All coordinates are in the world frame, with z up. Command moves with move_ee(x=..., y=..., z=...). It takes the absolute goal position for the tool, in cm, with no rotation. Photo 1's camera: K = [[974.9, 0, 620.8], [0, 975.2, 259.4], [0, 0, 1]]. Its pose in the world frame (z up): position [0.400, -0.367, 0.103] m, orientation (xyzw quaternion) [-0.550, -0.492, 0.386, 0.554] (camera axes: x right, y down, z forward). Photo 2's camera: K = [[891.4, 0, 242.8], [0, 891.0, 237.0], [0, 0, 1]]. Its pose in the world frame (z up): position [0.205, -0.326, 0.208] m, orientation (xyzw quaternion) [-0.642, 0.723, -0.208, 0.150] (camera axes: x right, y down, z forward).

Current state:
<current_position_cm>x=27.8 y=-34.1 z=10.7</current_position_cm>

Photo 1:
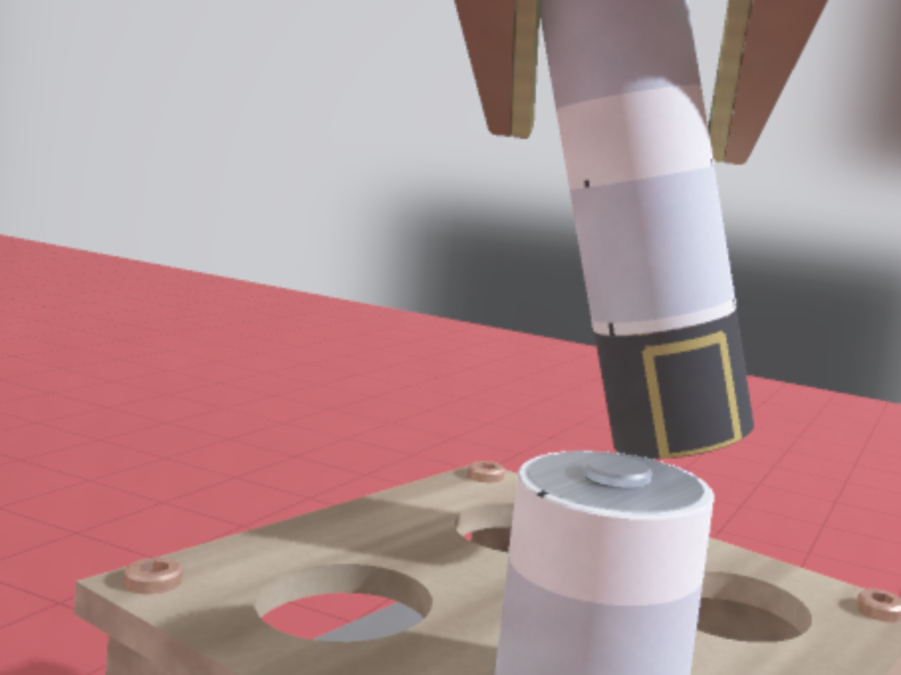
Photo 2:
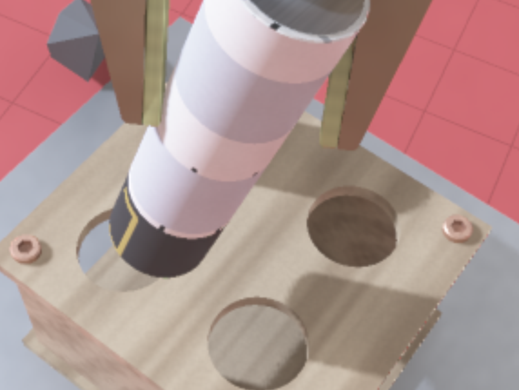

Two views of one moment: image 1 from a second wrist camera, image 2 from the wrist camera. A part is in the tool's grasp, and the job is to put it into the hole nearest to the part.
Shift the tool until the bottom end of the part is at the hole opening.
move_ee(x=28.6, y=-33.4, z=8.8)
